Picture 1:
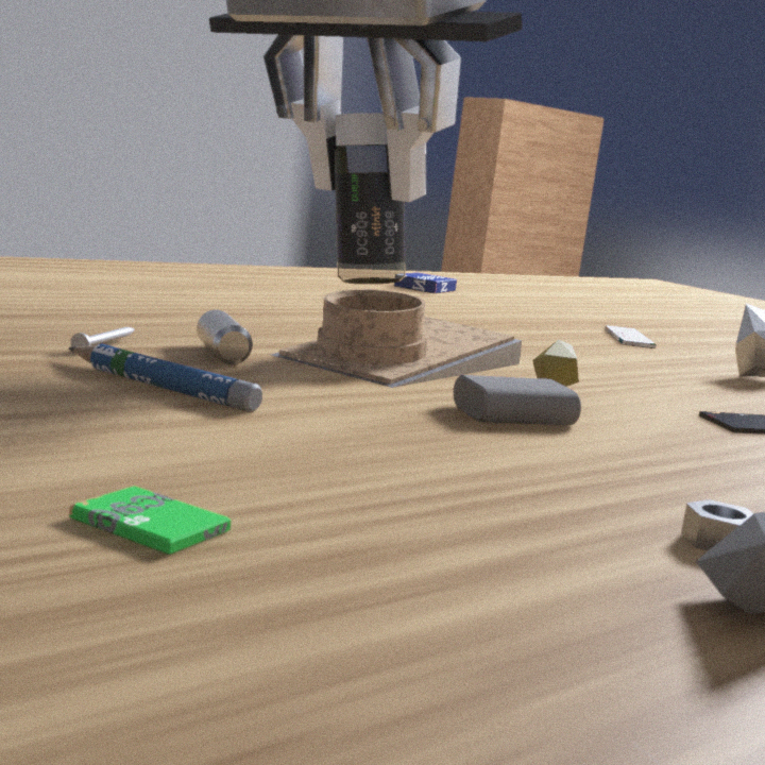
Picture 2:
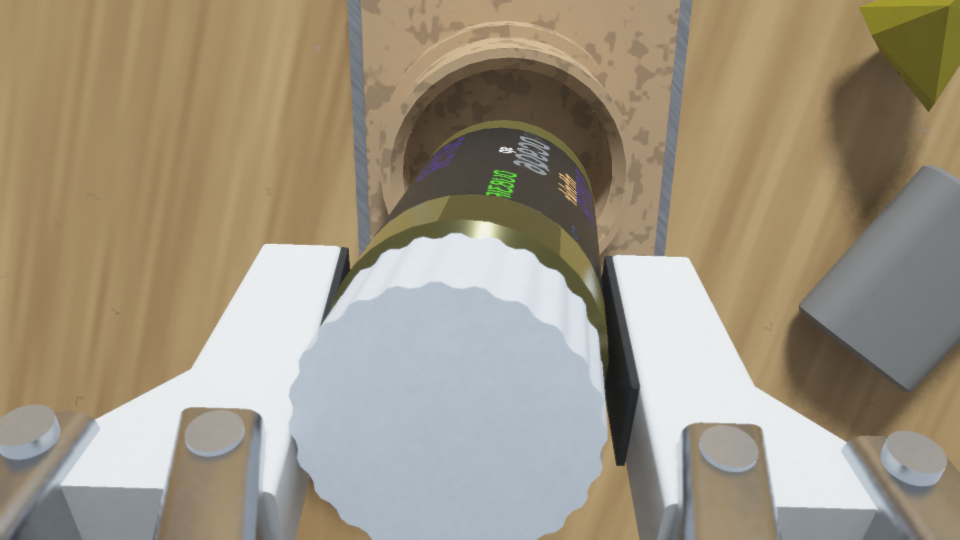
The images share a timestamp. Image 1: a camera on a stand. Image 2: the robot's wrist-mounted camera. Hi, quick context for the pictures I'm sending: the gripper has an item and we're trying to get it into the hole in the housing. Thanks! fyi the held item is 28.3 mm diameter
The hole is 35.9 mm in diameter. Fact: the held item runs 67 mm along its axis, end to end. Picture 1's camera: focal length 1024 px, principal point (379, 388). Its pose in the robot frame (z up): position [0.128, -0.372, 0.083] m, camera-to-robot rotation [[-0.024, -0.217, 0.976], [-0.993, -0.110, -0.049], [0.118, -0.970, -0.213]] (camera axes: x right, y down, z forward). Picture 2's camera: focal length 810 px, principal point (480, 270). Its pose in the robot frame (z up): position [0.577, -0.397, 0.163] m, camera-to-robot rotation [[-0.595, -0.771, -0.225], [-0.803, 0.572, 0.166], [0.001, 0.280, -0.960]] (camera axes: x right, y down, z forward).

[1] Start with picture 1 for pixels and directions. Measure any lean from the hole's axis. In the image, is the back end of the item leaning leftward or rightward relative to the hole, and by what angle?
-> Leftward, 4°

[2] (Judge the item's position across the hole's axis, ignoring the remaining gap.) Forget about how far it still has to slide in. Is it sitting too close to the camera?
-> Yes

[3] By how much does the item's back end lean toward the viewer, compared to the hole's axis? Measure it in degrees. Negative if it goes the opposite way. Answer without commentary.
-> -5

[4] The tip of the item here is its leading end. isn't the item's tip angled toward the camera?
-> yes
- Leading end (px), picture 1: (371, 280)
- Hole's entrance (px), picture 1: (374, 300)
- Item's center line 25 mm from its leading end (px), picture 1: (370, 220)
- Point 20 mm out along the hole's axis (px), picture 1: (377, 252)
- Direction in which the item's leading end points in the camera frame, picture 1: [0.01, 0.98, 0.22]
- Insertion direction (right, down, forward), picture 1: [-0.05, 0.95, 0.30]
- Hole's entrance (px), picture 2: (507, 178)
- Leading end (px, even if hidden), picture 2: (504, 205)
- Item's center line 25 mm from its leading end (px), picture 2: (490, 259)
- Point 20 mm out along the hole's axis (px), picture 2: (512, 216)
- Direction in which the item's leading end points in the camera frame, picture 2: [0.10, -0.35, 0.93]
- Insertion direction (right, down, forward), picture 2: [0.00, -0.38, 0.92]
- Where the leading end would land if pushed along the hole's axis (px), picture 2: (503, 190)
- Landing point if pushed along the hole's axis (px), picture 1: (370, 300)
